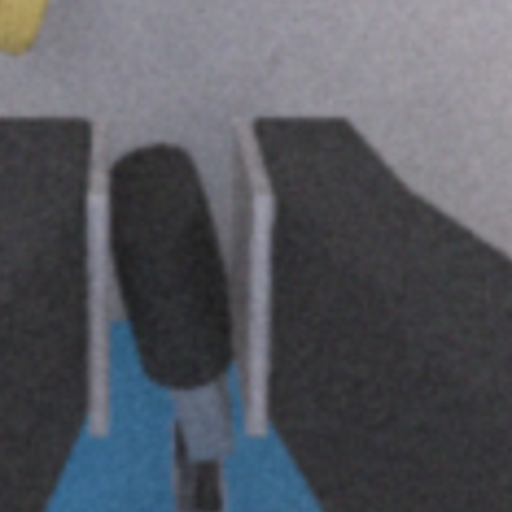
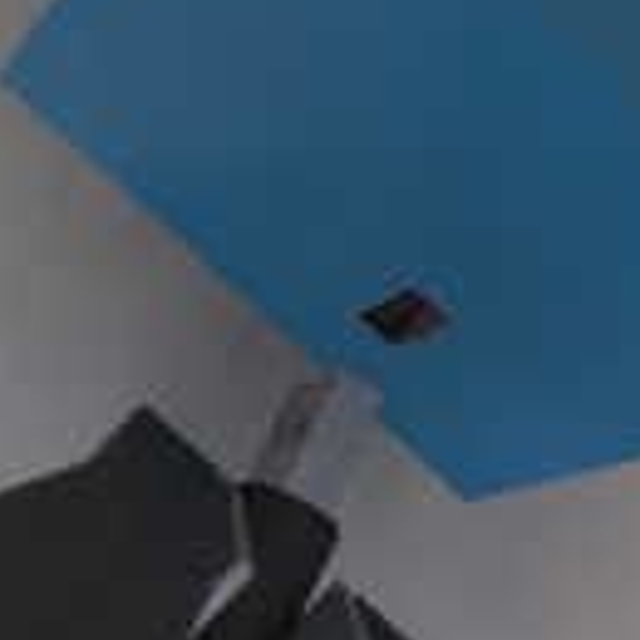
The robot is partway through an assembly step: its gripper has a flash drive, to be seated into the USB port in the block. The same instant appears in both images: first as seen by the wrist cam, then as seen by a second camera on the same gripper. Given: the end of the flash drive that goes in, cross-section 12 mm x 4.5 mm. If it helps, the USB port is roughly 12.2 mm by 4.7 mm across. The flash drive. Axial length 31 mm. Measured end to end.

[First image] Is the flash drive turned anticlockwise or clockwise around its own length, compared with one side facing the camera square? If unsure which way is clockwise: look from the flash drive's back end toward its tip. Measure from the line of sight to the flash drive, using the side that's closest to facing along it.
Clockwise
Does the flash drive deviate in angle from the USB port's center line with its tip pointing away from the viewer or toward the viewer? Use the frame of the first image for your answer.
Toward
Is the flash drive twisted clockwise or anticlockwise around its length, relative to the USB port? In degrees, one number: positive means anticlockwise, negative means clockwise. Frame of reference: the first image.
0
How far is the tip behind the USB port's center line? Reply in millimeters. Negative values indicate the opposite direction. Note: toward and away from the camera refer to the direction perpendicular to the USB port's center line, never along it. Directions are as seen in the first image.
-0.6
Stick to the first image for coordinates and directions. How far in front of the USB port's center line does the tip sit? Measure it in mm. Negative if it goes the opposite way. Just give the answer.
0.6
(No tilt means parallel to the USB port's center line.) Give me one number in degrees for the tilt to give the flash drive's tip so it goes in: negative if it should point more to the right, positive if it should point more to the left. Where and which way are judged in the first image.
+13°
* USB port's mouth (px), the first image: (198, 466)
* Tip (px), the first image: (210, 416)
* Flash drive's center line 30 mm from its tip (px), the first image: (152, 198)
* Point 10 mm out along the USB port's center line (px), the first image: (201, 407)
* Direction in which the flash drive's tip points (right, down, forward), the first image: [0.21, 0.74, 0.64]
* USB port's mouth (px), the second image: (403, 318)
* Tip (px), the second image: (340, 386)
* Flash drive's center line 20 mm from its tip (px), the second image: (239, 590)
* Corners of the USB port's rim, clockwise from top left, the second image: (357, 314), (414, 286), (453, 323), (394, 349)
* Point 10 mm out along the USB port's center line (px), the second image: (340, 400)
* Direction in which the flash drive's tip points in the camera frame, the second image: [0.45, -0.89, 0.11]
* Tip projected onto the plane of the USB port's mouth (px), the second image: (399, 310)
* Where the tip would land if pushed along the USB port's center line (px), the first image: (207, 471)
